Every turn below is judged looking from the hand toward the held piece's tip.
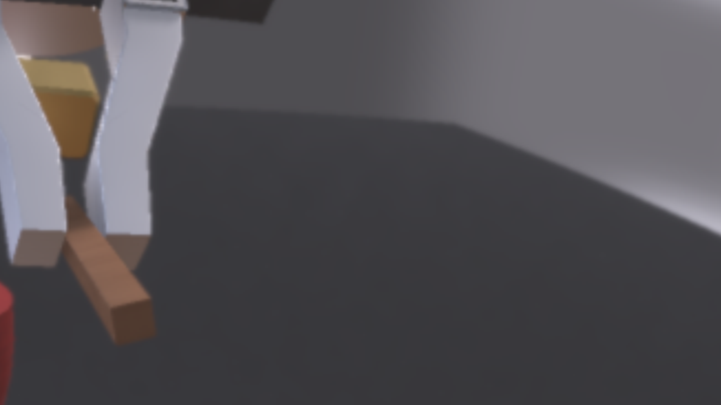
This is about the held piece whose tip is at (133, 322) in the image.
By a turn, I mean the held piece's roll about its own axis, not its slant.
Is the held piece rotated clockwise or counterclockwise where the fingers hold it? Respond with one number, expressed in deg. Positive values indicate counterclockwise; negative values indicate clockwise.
-16.7
